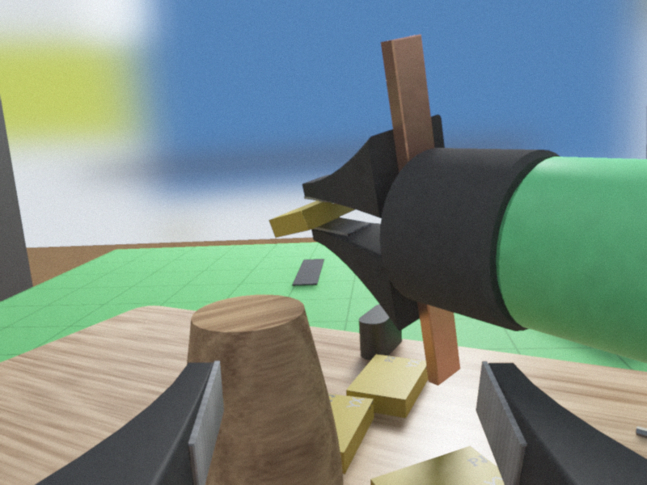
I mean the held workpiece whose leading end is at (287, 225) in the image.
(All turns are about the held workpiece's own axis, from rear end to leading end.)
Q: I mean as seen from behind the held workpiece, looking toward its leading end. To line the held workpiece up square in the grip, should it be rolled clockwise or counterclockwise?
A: counterclockwise
